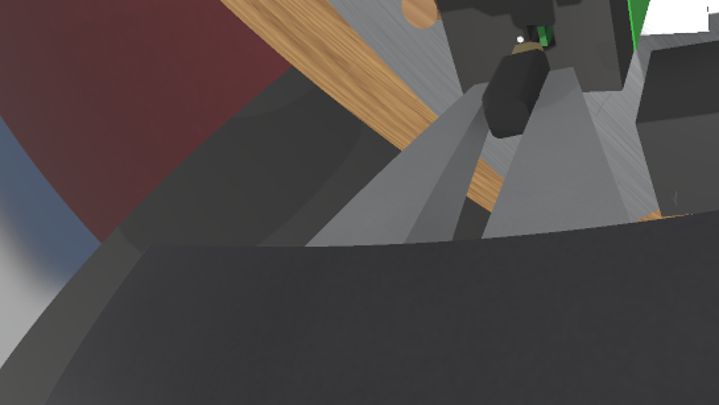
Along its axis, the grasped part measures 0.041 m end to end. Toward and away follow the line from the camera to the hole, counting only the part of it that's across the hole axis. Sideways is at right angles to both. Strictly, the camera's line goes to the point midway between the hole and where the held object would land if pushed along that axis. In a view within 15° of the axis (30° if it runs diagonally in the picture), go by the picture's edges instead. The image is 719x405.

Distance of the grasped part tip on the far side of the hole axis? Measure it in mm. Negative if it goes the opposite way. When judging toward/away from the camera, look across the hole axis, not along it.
0.5
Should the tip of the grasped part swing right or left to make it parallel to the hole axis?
right
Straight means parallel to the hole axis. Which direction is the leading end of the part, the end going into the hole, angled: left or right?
left
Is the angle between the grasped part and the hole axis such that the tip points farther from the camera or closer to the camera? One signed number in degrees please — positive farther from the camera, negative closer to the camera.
12
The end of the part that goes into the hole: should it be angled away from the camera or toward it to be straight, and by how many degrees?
Toward the camera, 12°
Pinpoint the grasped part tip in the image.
(531, 55)
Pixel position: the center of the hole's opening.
(541, 37)
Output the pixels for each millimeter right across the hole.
3.3
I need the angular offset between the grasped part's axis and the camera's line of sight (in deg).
21°
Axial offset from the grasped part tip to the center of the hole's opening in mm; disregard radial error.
10.4 mm
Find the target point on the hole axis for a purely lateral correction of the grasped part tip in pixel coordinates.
(531, 52)
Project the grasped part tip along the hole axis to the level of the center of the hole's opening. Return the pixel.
(542, 39)
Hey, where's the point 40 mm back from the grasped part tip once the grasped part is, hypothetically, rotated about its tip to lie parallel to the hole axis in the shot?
(480, 135)
